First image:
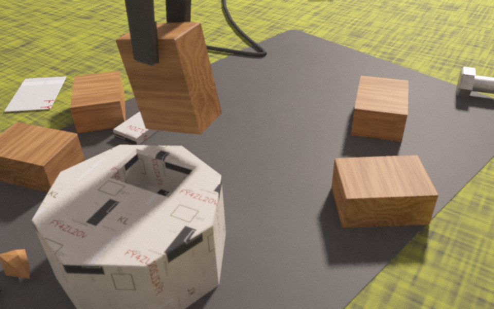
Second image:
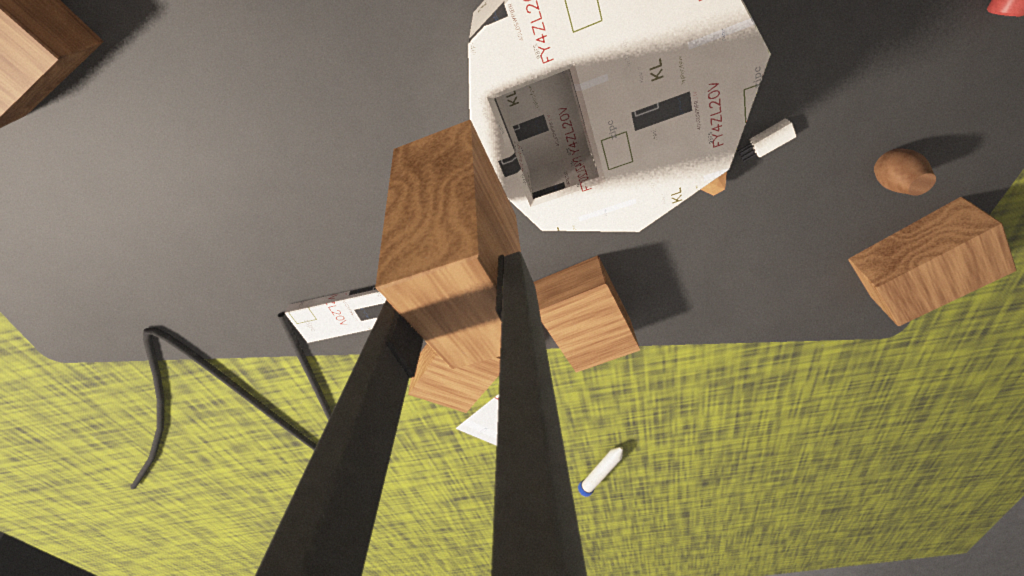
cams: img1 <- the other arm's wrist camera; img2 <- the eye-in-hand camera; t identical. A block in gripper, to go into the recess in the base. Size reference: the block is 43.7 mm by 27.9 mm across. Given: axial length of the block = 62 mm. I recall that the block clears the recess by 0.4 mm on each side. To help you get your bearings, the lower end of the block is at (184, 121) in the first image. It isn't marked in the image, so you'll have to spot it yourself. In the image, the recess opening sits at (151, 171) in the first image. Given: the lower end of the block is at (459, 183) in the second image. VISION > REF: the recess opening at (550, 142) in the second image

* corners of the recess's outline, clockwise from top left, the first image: (109, 175), (136, 150), (192, 167), (167, 194)
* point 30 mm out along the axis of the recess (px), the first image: (143, 132)
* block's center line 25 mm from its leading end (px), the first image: (174, 87)
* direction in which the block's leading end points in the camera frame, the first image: [0.18, 0.83, 0.53]
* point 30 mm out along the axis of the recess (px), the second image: (558, 178)
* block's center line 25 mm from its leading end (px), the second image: (460, 230)
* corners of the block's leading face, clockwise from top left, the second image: (396, 148), (469, 120), (513, 213), (451, 234)
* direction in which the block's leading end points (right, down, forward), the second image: [-0.09, -0.76, 0.65]
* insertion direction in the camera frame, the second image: [-0.03, -0.64, 0.76]
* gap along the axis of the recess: 18.6 mm
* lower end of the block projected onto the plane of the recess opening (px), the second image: (461, 160)
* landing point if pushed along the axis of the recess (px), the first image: (186, 144)
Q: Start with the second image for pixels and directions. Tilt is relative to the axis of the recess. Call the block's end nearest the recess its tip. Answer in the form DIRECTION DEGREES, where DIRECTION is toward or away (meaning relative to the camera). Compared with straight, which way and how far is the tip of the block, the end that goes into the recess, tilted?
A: toward 9
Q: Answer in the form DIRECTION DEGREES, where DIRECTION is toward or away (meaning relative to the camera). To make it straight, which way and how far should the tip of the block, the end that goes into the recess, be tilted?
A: away 9
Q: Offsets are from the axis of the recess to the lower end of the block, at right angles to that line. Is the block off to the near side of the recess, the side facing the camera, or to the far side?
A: far
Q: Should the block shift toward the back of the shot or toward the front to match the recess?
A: Toward the front
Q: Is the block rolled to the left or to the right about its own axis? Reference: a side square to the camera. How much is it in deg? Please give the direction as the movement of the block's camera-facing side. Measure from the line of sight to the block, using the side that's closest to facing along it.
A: 23° left
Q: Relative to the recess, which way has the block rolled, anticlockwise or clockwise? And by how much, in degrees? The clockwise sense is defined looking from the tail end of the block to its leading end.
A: 0°
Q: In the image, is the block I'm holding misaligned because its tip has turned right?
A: No
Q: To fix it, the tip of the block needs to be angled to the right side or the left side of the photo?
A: It needs to be angled to the right side.
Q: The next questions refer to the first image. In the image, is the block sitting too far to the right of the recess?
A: Yes
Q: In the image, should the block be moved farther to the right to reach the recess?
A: No
